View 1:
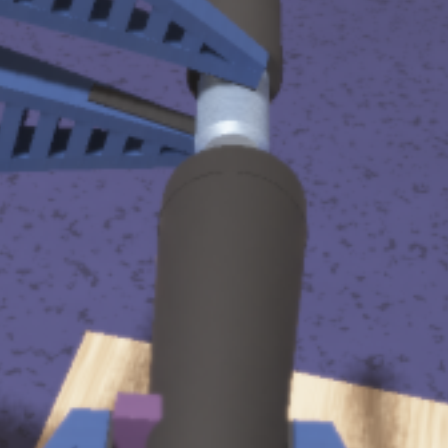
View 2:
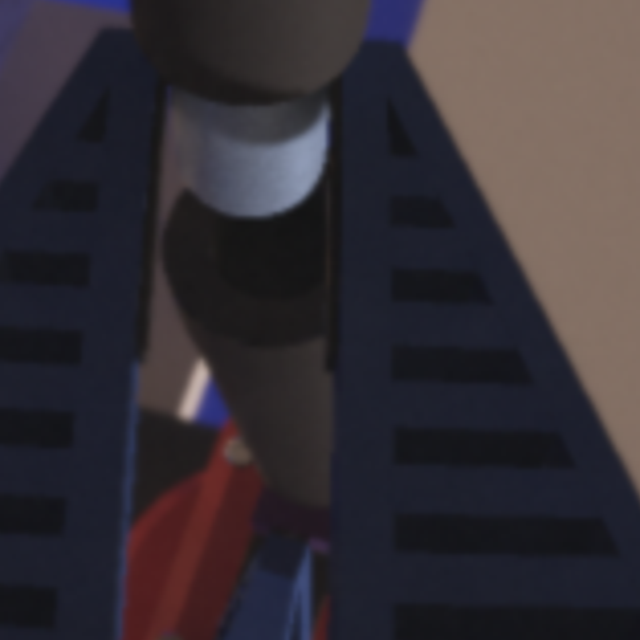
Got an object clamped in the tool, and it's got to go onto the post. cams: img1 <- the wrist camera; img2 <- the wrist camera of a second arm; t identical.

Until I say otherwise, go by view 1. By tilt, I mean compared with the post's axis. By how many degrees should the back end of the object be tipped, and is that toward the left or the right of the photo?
2°, toward the right.

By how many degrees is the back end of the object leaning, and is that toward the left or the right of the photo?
2°, toward the left.

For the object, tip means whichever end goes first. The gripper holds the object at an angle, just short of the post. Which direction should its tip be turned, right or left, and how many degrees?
Left, 2 degrees

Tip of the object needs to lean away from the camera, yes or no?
No

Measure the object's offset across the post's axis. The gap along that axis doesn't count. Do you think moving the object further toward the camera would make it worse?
Yes

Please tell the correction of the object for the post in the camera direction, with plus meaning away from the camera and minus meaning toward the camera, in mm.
+2.5 mm

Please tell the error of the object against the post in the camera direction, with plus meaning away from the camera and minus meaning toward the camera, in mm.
-2.5 mm

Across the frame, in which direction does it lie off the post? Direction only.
right

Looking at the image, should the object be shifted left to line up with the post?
Yes
